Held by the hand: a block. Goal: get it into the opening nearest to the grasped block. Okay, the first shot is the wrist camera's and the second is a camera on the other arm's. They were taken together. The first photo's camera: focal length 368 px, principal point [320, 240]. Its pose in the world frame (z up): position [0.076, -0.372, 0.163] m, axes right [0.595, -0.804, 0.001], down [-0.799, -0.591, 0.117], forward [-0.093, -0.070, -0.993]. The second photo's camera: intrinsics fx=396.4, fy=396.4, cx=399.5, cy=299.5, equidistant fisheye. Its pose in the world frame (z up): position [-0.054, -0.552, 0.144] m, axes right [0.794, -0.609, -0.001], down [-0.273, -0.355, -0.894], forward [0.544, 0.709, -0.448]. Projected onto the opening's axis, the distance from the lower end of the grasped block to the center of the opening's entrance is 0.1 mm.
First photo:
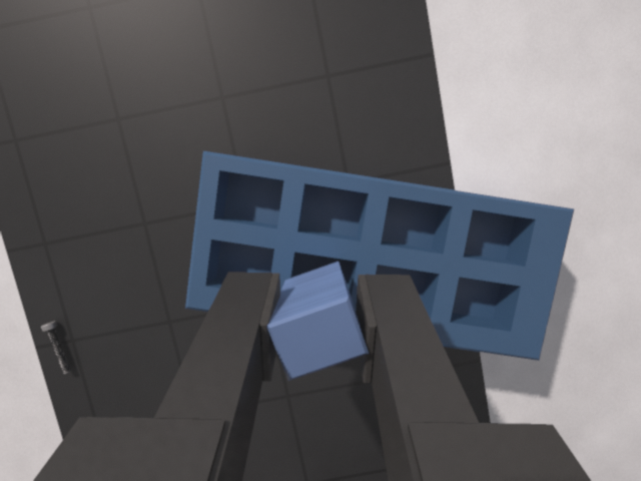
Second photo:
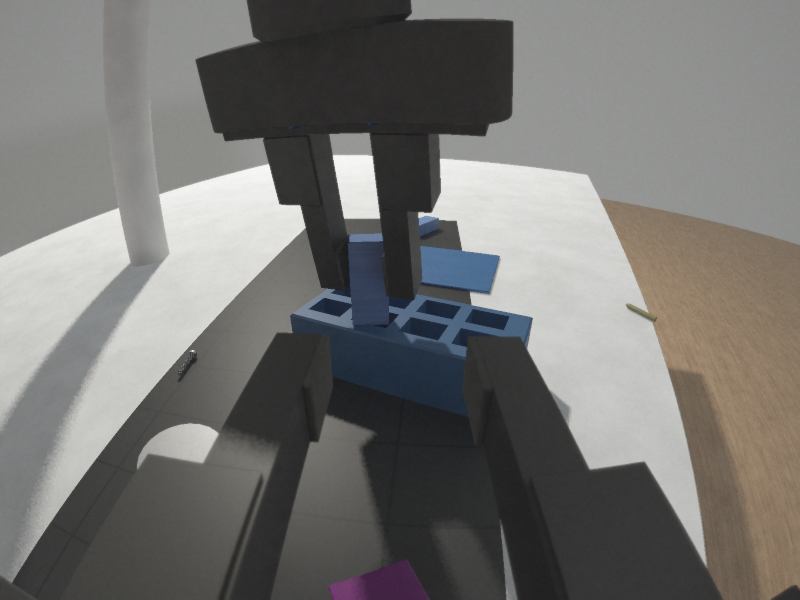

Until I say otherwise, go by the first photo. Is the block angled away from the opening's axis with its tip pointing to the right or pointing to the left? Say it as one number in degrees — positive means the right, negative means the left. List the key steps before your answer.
Tip at [318, 288]
30 mm back along its center line: [318, 316]
If it were straight, that would be at [318, 316]
The difference has a component of 0.0 px to the left
At about 3.68 px/mm, that's 0.0 / 3.68 = 0.0 mm
Its rear end leans asin(0.0 / 30) = 0° that way
=> 0

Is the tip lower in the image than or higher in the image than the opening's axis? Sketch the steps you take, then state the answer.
Tip at [318, 288], opening at [322, 279]
Gap along the axis ≈ 0.1 mm
Pushed straight in, it lands at [318, 288]
Its miss has a component of 8.9 px toward the bottom of the picture
Scale that way ≈ 2.78 px/mm
Offset = 8.9 / 2.78 = 3.2 mm
=> Lower

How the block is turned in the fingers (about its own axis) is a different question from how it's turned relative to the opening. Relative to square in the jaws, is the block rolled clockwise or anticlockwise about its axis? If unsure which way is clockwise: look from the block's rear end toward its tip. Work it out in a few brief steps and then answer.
Across its tip, its midline runs from [294, 297] to [343, 280]
Square in the fingers, that would run from [292, 288] to [344, 289]
So it's rolled about 21° anticlockwise
=> Anticlockwise

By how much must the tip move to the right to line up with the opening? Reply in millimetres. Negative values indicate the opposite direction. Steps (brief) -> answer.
Tip at [318, 288], opening at [322, 279]
Gap along the axis ≈ 0.1 mm
Pushed straight in, it lands at [318, 288]
Its miss has a component of 3.5 px to the left
Scale that way ≈ 2.83 px/mm
Offset = 3.5 / 2.83 = 1.2 mm
=> +1.2

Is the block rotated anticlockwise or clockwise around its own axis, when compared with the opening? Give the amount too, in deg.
Anticlockwise, 28°
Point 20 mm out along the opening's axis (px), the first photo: [322, 294]
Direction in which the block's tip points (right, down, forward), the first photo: [0.00, -0.12, 0.99]
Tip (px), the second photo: [371, 319]
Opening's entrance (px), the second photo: [375, 317]
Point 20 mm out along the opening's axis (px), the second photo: [373, 284]
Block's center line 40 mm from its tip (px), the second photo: [368, 250]
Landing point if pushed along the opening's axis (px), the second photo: [371, 319]

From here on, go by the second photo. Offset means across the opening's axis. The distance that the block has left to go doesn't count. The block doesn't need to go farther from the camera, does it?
Yes, it does.

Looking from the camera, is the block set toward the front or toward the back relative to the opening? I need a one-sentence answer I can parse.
It is set toward the front.
